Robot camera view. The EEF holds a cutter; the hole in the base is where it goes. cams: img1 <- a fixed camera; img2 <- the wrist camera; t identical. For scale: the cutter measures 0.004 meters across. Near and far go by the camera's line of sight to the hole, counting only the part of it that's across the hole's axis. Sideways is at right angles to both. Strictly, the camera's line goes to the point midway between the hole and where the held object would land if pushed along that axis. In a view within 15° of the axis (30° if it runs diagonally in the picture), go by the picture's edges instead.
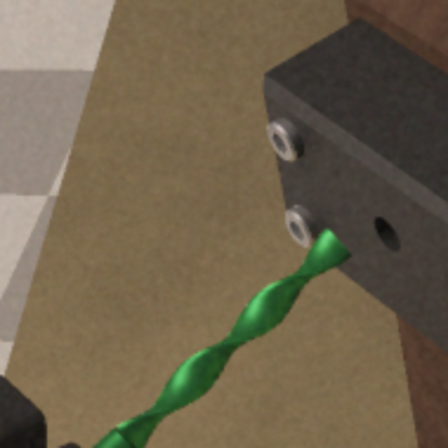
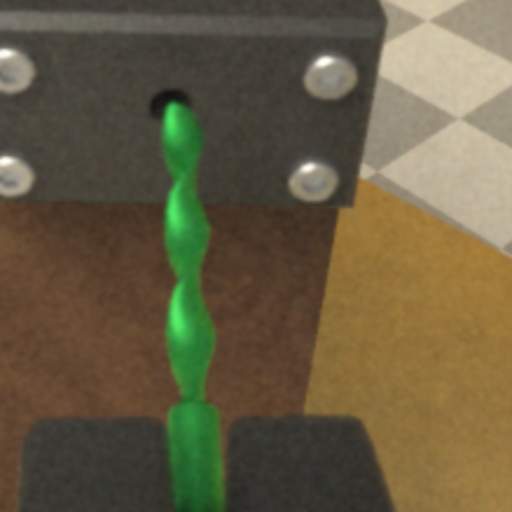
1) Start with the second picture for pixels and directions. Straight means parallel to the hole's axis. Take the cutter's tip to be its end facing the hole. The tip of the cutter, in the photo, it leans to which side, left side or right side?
right
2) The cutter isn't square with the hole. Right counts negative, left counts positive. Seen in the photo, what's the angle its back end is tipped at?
4°
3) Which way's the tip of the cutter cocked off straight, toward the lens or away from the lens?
Toward
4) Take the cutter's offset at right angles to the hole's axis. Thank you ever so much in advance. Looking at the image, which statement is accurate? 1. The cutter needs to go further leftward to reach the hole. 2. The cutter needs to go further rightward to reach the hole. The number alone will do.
1
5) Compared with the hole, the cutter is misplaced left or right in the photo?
Right
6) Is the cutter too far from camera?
No
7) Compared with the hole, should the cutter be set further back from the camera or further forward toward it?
Further back
